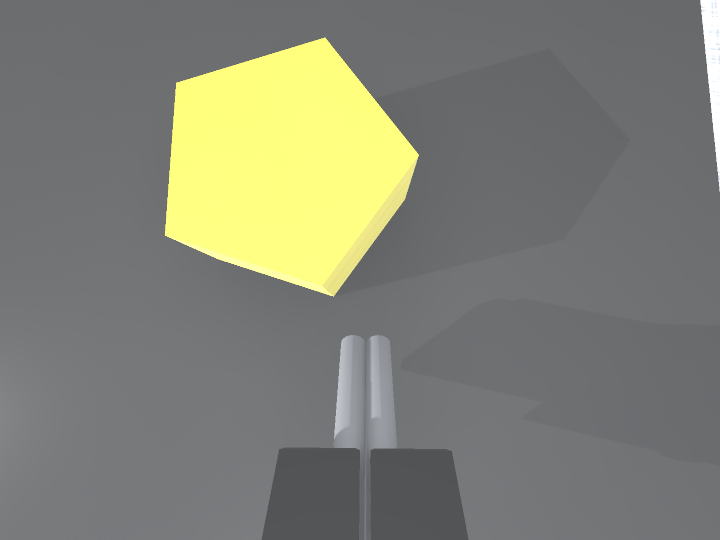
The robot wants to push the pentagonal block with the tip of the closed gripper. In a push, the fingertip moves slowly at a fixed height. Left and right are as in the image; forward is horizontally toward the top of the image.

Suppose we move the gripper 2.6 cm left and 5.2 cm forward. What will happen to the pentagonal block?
It slides, and turns clockwise by about 15° (seen from above).

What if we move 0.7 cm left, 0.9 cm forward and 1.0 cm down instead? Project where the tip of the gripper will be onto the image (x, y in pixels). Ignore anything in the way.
(345, 329)
